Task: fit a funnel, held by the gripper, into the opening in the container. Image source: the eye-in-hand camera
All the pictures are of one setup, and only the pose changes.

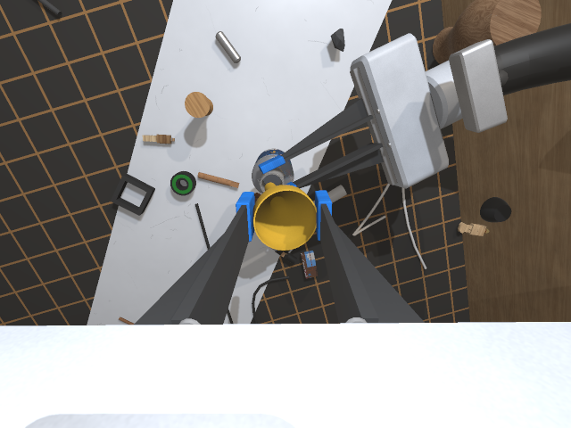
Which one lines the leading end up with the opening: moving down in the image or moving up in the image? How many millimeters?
Down, 6.6 mm

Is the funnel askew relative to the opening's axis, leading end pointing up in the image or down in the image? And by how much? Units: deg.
0 degrees

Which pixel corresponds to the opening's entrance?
(272, 184)

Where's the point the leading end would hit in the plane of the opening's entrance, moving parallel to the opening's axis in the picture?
(271, 177)

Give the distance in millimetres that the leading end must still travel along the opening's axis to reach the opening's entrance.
Can't tell exactly when looking along the axis: roughly 19 to 48 mm. A side view would settle it.

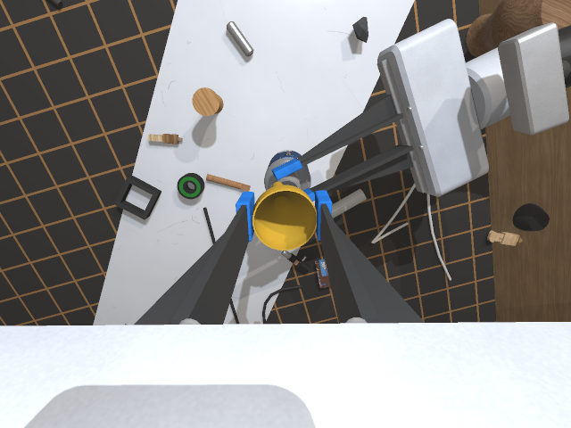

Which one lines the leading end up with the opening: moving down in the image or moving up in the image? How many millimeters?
Down, 5.8 mm

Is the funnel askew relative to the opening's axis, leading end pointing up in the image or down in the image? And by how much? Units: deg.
0 degrees

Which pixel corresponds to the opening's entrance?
(287, 192)

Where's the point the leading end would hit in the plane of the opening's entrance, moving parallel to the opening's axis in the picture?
(278, 185)

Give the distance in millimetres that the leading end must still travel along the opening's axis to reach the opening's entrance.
Can't tell exactly from this far: roughly 0 to 14 mm. A closer look would help.

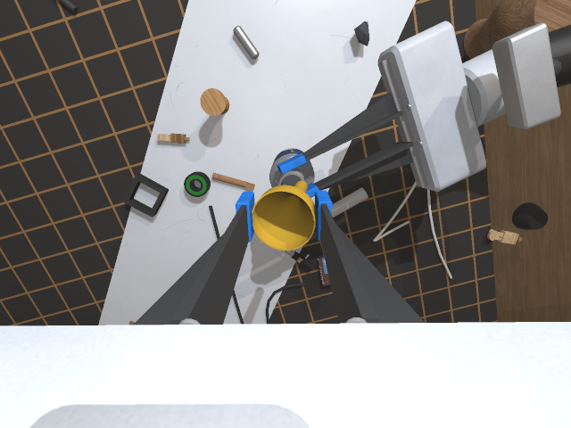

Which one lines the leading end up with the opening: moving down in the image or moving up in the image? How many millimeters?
Down, 4.1 mm

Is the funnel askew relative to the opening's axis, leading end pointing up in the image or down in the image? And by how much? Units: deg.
Up, 2 degrees

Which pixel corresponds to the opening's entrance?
(291, 185)

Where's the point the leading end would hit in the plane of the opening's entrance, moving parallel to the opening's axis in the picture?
(300, 181)

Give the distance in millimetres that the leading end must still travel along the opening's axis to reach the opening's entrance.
Can't tell exactly when looking along the axis: roughly 1 to 27 mm. A side view would settle it.

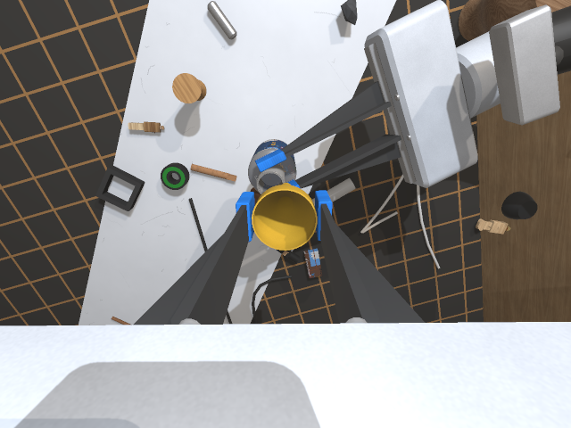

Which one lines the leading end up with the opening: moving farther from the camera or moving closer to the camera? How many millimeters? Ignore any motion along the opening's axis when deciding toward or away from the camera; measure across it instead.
Closer, 2.0 mm

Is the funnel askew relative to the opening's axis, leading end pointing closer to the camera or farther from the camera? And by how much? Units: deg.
Farther, 3 degrees

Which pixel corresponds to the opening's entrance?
(270, 185)

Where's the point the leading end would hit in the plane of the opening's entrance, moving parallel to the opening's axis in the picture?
(286, 188)

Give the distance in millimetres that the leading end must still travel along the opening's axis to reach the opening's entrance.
Can't tell exactly from this far: roughly 0 to 8 mm. A closer look would help.

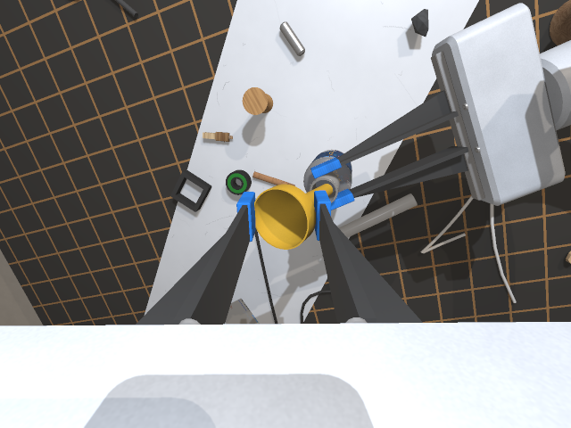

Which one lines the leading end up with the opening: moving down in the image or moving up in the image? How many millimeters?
Down, 4.0 mm

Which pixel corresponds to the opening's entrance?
(323, 191)

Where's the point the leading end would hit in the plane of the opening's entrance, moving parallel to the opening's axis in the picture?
(327, 187)

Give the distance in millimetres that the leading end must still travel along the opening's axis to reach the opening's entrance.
Can't tell exactly from this far: roughly 0 to 16 mm. A closer look would help.

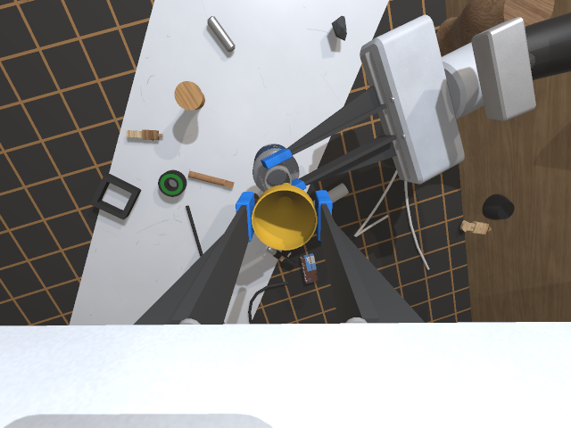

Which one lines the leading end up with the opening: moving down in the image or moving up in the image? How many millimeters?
Up, 3.6 mm

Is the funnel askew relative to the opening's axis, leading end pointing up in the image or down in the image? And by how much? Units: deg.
Up, 1 degree

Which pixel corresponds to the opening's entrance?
(278, 181)

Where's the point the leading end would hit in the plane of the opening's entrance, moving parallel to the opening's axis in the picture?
(285, 185)

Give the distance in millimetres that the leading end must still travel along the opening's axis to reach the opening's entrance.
Can't tell exactly when looking along the axis: roughly 0 to 19 mm. A side view would settle it.

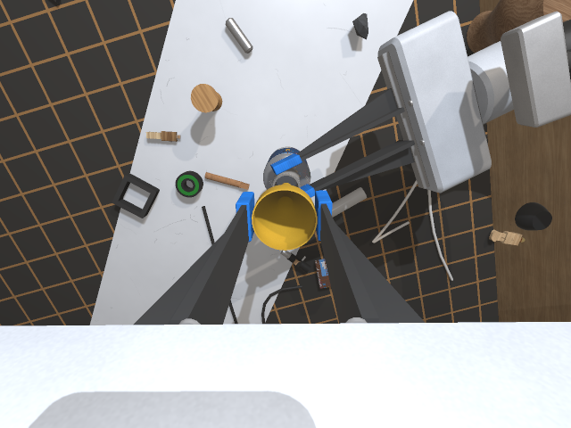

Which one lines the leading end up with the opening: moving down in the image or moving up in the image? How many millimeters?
0.0 mm

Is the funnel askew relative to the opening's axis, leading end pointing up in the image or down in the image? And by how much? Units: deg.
0 degrees

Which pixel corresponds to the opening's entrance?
(286, 187)

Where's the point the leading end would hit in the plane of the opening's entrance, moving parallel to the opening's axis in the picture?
(286, 187)

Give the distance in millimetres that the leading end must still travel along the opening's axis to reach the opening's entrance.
Can't tell exactly when looking along the axis: roughly 0 to 11 mm. A side view would settle it.

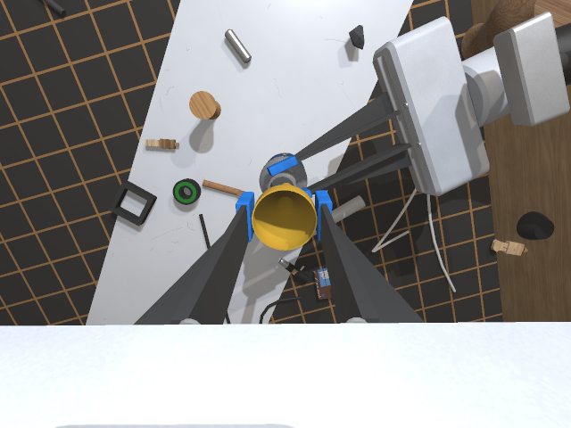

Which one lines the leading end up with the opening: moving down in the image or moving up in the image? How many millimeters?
Down, 0.3 mm

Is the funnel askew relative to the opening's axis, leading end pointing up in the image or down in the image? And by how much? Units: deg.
Up, 3 degrees

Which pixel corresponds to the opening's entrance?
(281, 188)

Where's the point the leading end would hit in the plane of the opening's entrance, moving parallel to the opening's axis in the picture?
(286, 188)

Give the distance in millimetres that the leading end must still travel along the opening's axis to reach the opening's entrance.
Can't tell exactly when looking along the axis: roughly 0 to 8 mm. A side view would settle it.
